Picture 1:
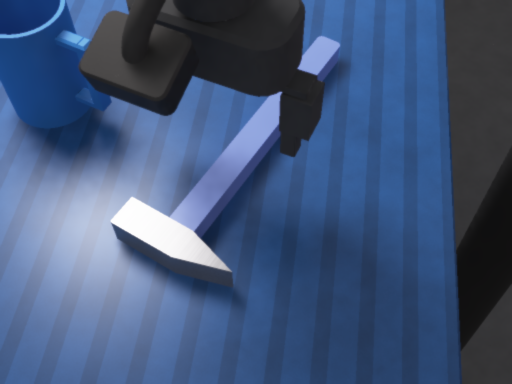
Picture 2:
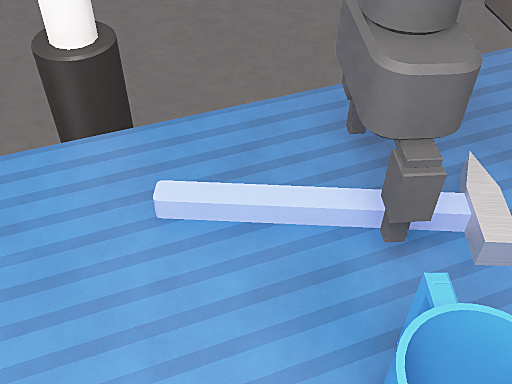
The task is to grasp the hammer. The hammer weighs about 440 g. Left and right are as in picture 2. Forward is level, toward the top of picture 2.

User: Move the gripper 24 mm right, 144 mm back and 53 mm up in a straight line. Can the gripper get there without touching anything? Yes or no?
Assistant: No
